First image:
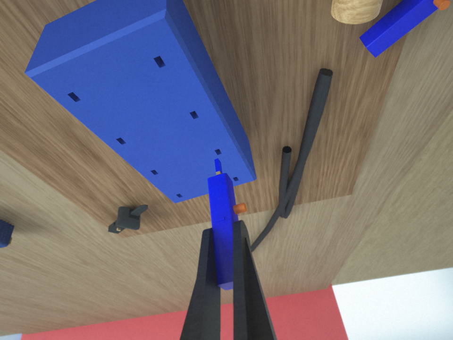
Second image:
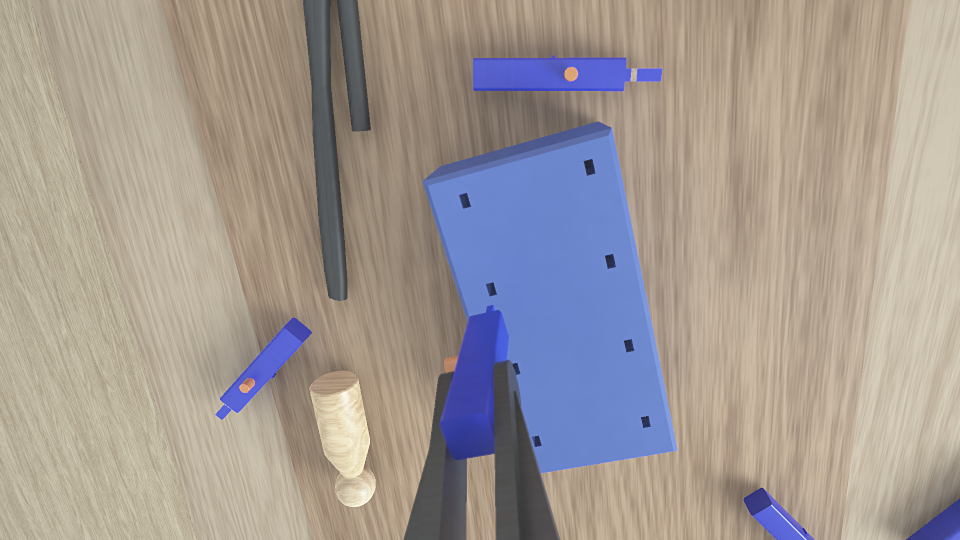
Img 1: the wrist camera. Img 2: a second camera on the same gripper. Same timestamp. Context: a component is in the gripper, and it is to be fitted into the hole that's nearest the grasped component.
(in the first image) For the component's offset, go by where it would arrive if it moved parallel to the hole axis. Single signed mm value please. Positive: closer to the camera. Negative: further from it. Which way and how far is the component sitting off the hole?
3
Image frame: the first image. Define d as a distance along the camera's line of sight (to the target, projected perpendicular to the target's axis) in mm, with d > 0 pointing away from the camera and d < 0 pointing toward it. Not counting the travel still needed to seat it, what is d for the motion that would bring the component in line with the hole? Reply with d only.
3
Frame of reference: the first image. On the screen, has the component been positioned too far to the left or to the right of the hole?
It has been positioned too far to the left.
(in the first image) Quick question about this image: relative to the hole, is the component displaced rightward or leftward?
It's displaced leftward.
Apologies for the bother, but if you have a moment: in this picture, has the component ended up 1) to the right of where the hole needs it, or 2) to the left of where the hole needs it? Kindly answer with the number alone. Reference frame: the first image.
2
